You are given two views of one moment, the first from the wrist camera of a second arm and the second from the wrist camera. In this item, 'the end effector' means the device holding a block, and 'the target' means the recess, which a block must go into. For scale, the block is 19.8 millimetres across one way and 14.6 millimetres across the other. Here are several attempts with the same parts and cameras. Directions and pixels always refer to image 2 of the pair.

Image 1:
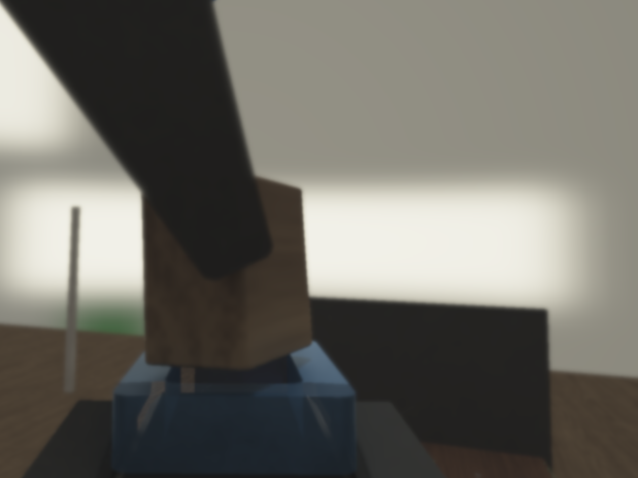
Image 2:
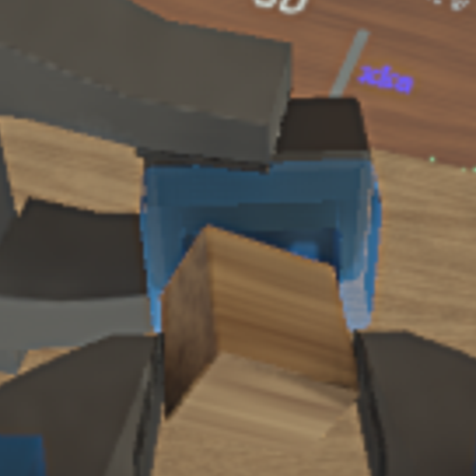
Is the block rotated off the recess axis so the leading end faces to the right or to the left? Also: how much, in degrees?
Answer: 3.3 degrees left
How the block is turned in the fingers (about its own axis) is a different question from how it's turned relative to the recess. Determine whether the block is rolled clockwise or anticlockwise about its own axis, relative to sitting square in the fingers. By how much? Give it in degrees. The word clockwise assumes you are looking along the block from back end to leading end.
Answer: 29.0 degrees clockwise
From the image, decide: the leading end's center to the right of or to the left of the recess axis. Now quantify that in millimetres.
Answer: 2.2 mm left
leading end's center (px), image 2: [246, 281]
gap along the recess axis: 1.4 mm

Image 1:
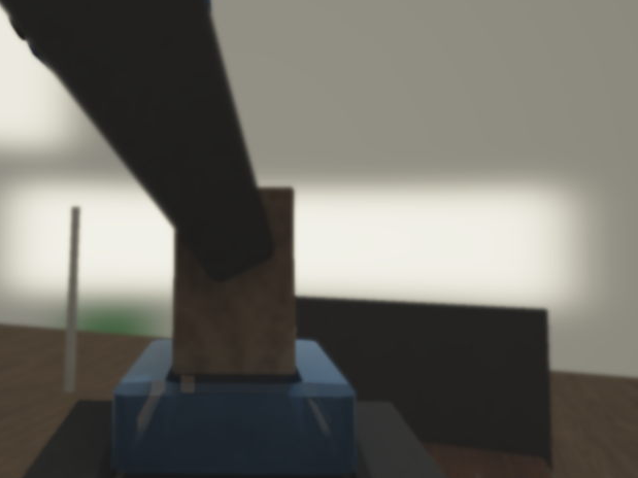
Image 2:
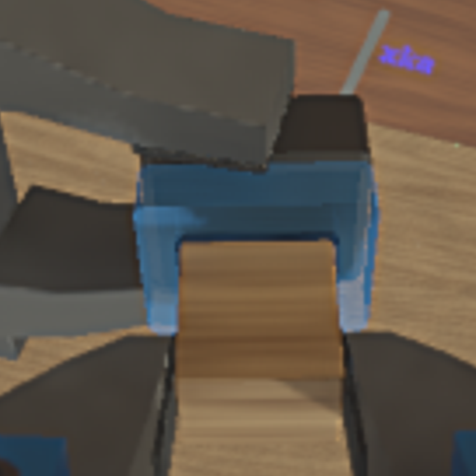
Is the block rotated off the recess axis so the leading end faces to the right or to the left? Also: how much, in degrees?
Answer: 0.0 degrees
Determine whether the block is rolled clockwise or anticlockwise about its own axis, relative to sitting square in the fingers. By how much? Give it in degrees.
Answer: 0.0 degrees
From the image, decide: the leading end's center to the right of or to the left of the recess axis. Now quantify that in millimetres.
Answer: 0.0 mm
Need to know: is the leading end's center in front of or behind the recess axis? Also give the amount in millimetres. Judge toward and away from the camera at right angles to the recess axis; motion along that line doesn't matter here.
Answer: 0.0 mm
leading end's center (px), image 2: [257, 276]
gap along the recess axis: 0.5 mm

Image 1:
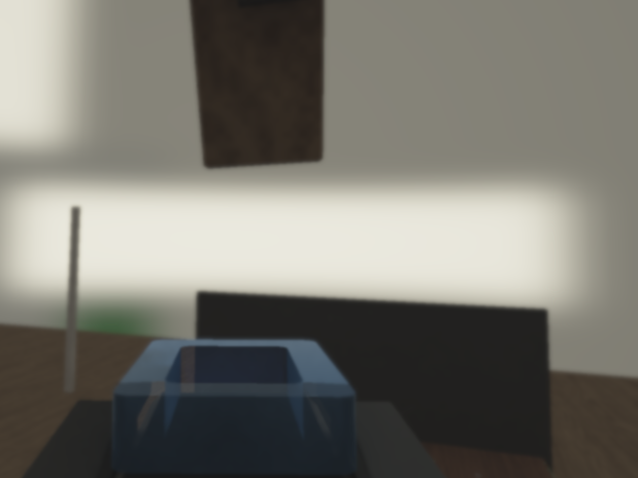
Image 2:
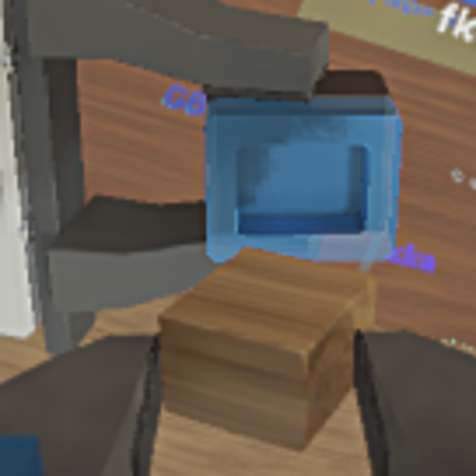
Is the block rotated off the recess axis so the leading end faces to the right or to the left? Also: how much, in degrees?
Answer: 27.1 degrees right
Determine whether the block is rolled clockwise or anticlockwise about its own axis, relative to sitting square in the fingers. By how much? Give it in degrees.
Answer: 1.0 degrees clockwise
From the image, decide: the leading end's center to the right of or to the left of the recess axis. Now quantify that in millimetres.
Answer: 1.2 mm left
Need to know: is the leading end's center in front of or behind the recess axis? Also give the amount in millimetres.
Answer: 3.2 mm behind
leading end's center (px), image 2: [307, 306]
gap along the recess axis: 29.9 mm

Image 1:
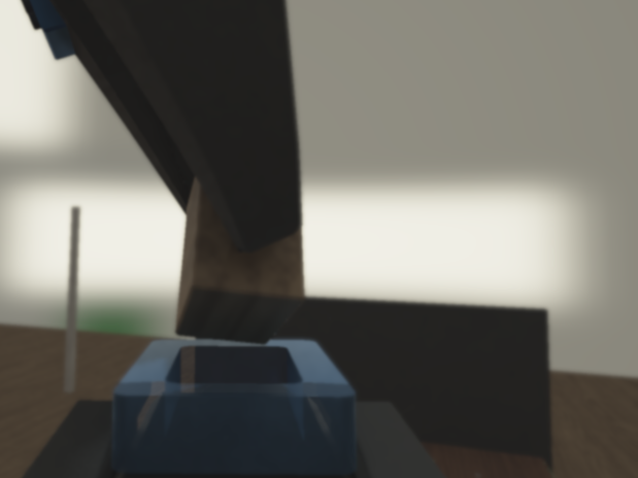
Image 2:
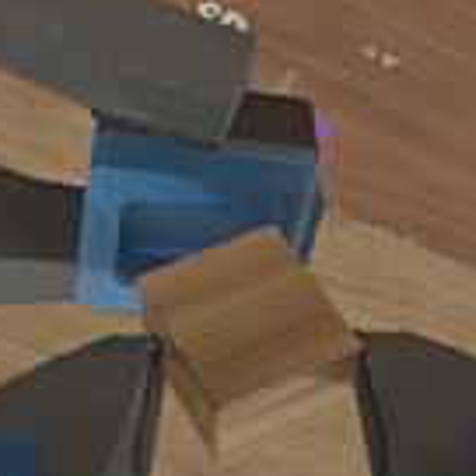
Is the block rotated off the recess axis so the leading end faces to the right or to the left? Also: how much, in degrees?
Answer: 27.5 degrees left
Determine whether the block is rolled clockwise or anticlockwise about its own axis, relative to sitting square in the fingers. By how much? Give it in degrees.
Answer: 2.0 degrees clockwise
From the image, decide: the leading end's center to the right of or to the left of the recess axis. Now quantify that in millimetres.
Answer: 1.8 mm right
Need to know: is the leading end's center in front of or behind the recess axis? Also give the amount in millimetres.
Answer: 0.3 mm behind
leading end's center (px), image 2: [207, 282]
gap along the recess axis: 5.3 mm

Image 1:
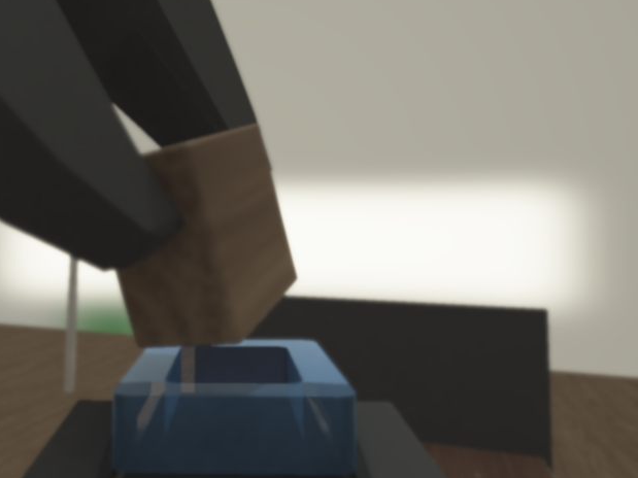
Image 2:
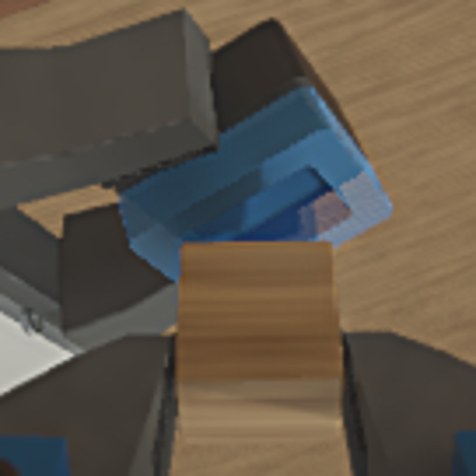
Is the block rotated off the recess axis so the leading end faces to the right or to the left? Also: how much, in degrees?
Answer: 14.7 degrees right
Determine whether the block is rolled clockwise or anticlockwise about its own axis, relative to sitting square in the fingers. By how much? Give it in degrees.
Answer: 0.0 degrees
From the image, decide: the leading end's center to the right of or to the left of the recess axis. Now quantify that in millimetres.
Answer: 3.7 mm left
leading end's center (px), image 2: [257, 276]
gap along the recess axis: 7.1 mm

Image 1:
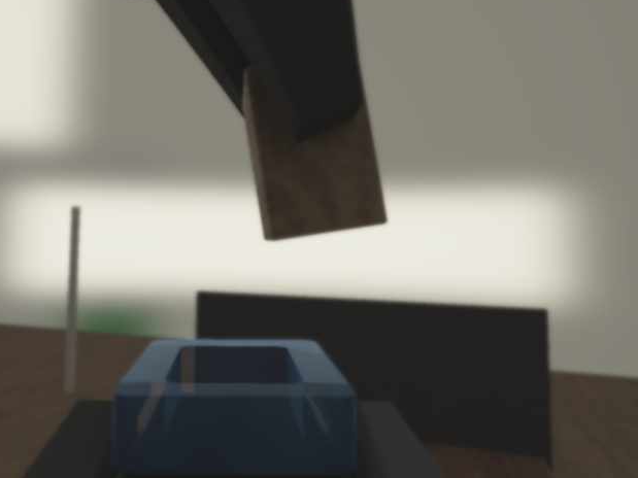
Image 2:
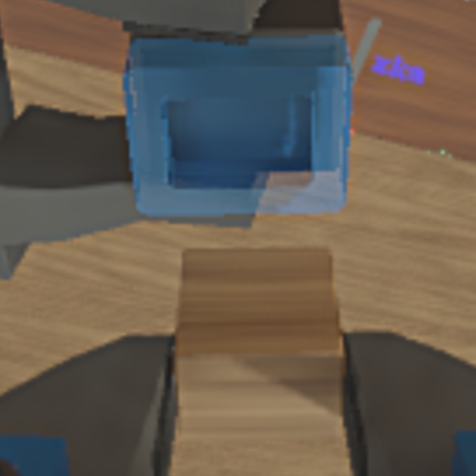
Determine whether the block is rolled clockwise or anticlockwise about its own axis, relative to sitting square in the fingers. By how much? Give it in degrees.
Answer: 0.0 degrees
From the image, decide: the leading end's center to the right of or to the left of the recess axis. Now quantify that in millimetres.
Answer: 2.4 mm right
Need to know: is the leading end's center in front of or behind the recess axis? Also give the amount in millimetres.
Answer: 11.9 mm behind
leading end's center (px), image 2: [257, 290]
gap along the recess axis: 17.3 mm
